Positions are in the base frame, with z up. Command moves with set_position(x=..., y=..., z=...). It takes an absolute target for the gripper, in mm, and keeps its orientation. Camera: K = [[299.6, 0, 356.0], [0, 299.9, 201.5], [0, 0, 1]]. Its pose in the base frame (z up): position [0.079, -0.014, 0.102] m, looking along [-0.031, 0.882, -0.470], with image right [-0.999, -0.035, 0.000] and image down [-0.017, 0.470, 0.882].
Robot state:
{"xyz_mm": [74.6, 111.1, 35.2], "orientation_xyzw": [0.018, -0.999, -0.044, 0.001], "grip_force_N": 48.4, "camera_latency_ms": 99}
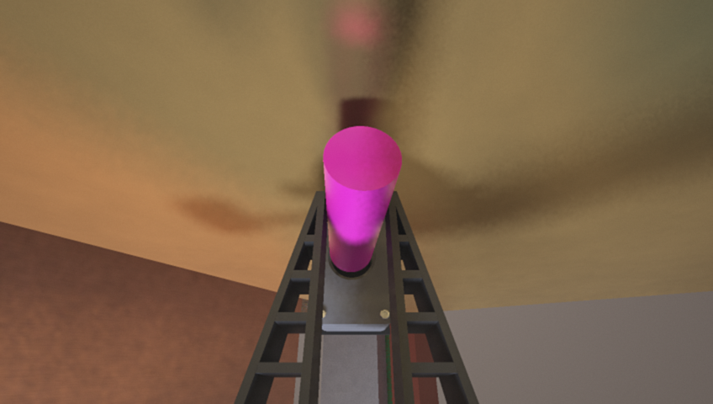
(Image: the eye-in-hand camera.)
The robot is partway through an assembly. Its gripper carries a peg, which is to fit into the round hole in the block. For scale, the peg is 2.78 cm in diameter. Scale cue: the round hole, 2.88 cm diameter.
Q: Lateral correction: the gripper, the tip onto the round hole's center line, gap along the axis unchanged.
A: set_position(x=74.1, y=111.1, z=35.2)
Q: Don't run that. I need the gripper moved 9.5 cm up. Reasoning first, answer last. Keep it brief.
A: Now at [74.6, 111.1, 35.2]
Move by [0.0, 0.0, 95.0]
x: 74.6 + 0.0 = 74.6
y: 111.1 + 0.0 = 111.1
z: 35.2 + 95.0 = 130.2
Answer: set_position(x=74.6, y=111.1, z=130.2)
